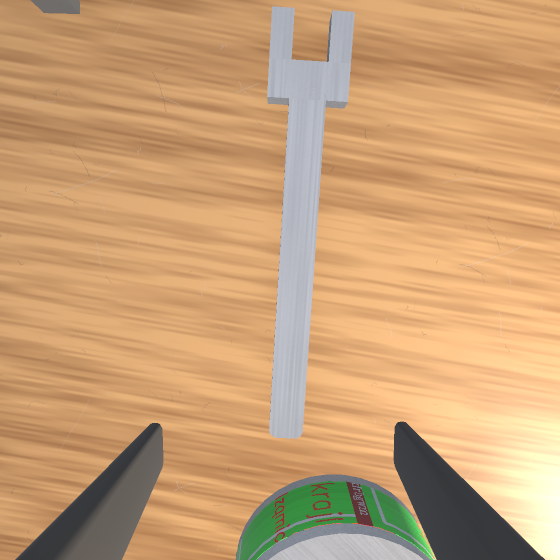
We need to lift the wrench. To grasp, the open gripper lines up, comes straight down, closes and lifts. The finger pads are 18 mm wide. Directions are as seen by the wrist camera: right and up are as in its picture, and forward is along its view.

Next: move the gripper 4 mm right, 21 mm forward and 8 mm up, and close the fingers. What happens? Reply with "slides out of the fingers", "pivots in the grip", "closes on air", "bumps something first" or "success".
success
